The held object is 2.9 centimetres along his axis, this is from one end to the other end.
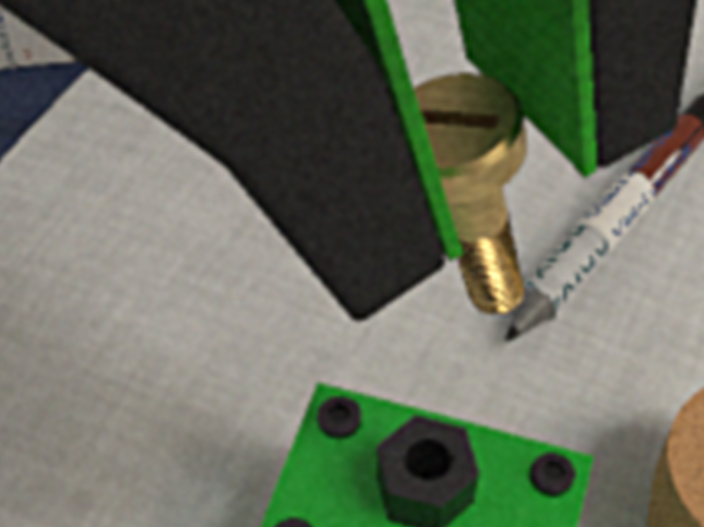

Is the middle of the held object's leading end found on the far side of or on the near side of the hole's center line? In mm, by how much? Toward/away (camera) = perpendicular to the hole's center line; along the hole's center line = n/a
Far side, 1.7 mm

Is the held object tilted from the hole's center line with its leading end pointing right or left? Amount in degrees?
Right, 13°

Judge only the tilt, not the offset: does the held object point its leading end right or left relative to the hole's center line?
Right

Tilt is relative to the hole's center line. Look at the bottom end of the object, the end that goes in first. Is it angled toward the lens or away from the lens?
away

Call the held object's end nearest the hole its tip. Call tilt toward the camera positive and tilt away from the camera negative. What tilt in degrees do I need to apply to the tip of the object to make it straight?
+10°

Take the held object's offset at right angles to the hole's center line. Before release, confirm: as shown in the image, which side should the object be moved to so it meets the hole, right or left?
Left

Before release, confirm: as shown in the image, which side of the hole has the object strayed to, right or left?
Right
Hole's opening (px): (428, 457)
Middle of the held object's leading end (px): (496, 292)
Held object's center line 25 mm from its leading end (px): (458, 145)
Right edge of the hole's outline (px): (451, 460)
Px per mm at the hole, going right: 7.4
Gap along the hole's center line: 34.8 mm
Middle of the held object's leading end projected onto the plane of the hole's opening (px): (465, 451)
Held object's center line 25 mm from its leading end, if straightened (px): (535, 114)
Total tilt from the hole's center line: 17°
